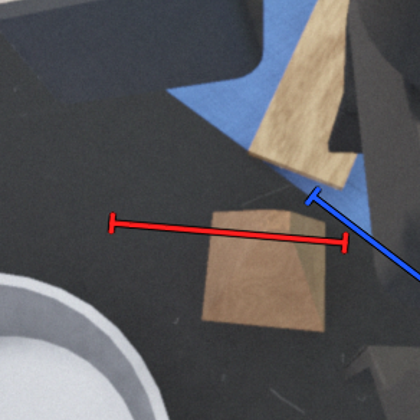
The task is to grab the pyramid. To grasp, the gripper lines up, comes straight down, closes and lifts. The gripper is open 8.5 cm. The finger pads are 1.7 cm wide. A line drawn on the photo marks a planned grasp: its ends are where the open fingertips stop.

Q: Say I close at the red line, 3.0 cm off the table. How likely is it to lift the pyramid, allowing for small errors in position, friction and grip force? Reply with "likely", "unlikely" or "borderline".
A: likely
